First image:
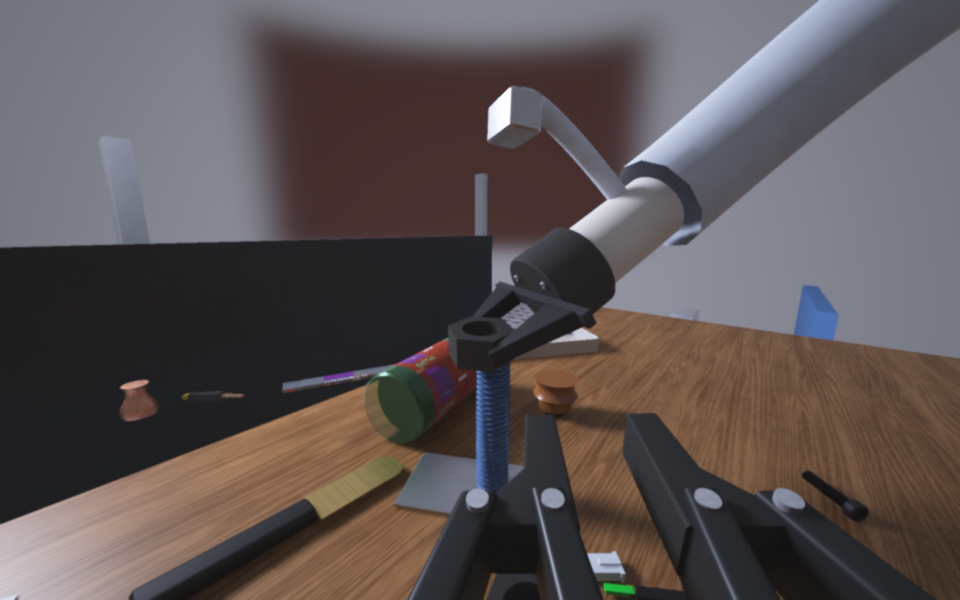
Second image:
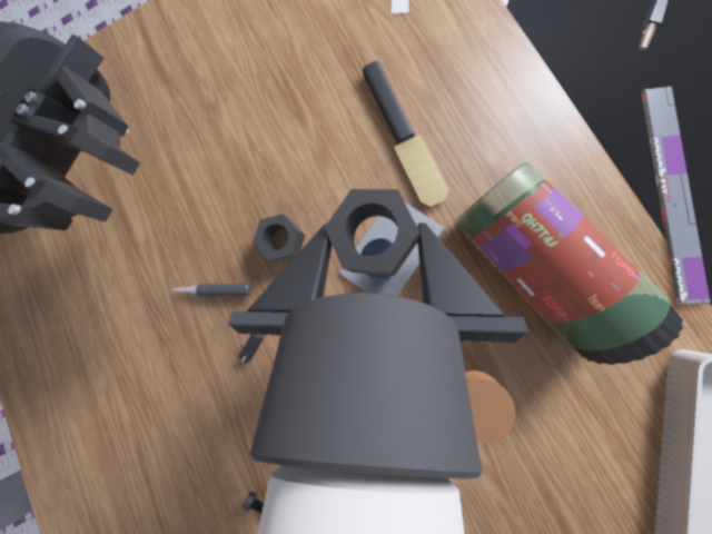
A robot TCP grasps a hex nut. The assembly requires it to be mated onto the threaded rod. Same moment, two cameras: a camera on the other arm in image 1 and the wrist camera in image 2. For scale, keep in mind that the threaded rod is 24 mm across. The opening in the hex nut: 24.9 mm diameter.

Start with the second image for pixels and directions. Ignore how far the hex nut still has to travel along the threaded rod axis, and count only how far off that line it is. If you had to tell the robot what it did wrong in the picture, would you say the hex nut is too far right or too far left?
I'd say it's too far left.
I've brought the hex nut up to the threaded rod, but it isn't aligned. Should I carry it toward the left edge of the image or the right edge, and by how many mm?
The right edge, 1.8 mm
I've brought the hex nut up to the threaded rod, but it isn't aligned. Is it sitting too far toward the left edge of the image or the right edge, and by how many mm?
The left edge, 1.8 mm
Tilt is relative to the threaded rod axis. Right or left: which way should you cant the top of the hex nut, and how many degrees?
Right, 6 degrees
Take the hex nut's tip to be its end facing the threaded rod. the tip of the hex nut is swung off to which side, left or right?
right
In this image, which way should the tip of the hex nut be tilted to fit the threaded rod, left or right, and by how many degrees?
Left, 6 degrees
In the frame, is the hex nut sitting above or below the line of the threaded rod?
Above
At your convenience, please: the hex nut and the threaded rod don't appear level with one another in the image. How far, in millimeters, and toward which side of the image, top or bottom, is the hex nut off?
Toward the top, 10.0 mm
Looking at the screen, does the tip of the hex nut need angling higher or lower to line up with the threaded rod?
Higher
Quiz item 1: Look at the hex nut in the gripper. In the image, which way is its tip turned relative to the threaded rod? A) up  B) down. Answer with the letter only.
B
